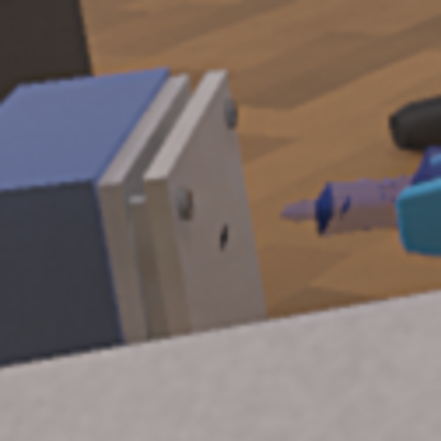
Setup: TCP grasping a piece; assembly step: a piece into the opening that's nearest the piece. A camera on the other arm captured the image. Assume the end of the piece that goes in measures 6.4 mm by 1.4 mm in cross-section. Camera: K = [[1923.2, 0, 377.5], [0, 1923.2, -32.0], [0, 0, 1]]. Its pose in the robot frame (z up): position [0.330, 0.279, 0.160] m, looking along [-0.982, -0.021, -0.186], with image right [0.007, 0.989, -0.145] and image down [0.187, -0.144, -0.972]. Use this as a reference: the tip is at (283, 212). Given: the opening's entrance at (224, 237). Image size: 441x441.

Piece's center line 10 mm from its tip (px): (353, 206)
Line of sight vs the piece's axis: 75.1°
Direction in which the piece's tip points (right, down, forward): [-0.97, 0.10, 0.20]
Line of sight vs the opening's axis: 79.3°
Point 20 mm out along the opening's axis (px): (362, 220)
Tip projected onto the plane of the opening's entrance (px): (215, 220)
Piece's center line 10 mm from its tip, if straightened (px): (354, 203)
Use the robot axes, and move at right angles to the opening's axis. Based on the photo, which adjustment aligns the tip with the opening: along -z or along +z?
-z
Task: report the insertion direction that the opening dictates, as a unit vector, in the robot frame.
[-0.07, -1.00, 0.00]
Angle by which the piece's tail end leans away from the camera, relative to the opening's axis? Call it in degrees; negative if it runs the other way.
-6.1
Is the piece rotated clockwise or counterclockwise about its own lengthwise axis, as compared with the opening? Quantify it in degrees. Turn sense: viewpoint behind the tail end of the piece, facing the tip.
Can't tell exactly from this view: probably between 29.0° clockwise and 7.0° counterclockwise. I'd look again from closer, or from another side.
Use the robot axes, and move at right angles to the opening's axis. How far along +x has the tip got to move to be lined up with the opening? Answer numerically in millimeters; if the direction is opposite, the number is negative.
-4
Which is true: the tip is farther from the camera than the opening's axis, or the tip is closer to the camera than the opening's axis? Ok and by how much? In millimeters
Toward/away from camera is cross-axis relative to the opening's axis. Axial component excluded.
Can't tell exactly from this view: somewhere between 7 mm closer and 4 mm farther. A closer look or another angle would help.
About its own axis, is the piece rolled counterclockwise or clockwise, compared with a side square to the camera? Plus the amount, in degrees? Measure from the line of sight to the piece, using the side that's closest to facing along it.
Hard to tell from this view: probably between 6.0° counterclockwise and 42.0° counterclockwise. I'd look again from closer, or from another side.
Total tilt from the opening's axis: 6.5°
